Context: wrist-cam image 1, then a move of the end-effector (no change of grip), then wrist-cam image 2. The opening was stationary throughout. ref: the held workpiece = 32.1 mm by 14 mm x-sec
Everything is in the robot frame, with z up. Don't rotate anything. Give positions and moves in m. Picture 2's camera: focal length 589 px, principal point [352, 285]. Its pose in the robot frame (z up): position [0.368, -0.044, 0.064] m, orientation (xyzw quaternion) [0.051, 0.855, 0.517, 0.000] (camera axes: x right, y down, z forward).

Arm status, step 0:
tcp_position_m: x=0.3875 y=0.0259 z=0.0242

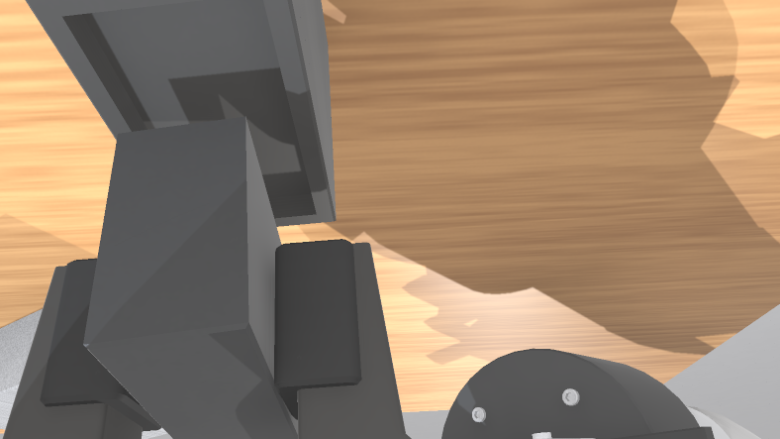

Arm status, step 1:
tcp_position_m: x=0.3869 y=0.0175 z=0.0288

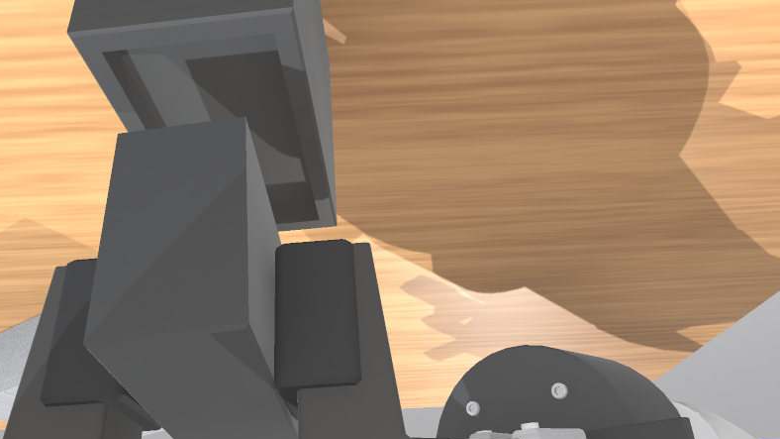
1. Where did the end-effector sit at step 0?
x=0.3875 y=0.0259 z=0.0242

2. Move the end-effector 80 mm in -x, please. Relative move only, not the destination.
x=-0.0800 y=0.0000 z=0.0000
